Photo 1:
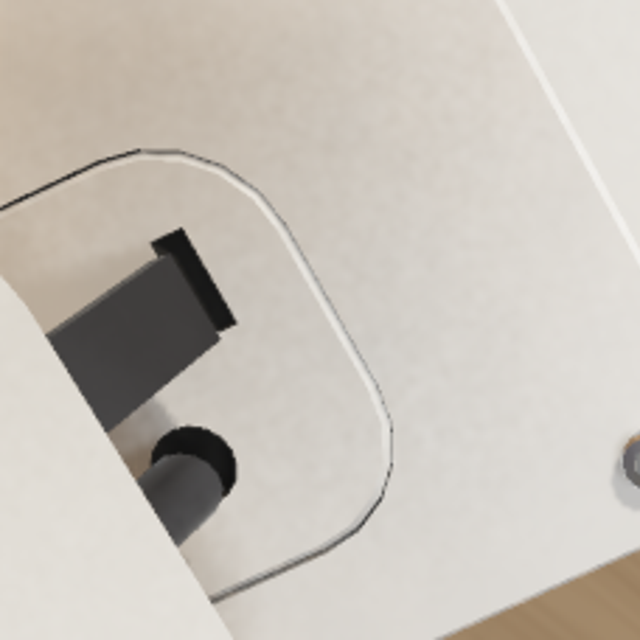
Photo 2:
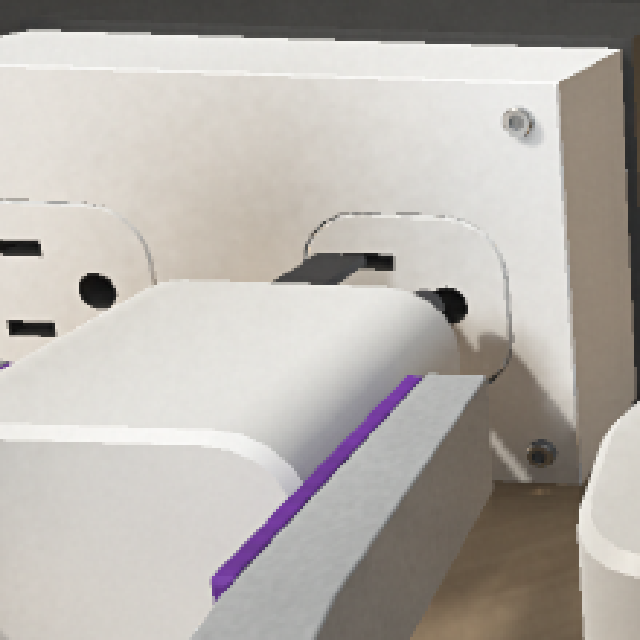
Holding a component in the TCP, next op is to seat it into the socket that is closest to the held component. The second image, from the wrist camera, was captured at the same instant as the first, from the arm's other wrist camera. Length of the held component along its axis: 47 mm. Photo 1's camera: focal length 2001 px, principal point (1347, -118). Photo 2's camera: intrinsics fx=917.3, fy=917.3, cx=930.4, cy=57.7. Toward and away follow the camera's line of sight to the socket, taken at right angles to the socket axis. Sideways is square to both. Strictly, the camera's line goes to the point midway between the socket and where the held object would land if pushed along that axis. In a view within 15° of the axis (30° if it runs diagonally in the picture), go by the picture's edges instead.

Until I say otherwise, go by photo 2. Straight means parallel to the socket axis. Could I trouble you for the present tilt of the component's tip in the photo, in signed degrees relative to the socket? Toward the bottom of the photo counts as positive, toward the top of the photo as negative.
-2°
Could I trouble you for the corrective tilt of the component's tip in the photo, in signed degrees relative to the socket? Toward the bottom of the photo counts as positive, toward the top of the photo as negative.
+2°
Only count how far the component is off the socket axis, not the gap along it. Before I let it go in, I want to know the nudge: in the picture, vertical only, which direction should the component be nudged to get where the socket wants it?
Down
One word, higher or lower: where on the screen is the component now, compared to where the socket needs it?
higher
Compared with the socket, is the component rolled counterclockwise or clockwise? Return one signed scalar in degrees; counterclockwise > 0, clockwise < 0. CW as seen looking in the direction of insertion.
-2
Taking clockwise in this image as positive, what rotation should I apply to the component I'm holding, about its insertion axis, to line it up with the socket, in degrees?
-2°
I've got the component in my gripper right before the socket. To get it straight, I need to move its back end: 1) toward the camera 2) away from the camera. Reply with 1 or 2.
2
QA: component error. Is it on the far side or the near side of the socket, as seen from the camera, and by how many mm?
Near side, 1.9 mm
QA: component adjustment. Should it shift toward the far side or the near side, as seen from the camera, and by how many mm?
Far side, 1.9 mm
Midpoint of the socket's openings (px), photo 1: (148, 390)
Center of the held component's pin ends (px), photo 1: (140, 406)
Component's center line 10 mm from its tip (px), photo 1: (43, 486)
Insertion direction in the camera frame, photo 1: [0.00, -0.15, 0.99]
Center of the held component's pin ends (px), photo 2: (384, 302)
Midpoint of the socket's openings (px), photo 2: (408, 304)
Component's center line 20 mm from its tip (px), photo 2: (288, 382)
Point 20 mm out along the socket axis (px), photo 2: (311, 380)
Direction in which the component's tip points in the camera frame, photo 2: [-0.03, -0.21, 0.98]
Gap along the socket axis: 5.3 mm
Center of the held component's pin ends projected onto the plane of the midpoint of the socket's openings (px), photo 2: (407, 285)
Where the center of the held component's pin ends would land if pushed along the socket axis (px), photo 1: (188, 373)
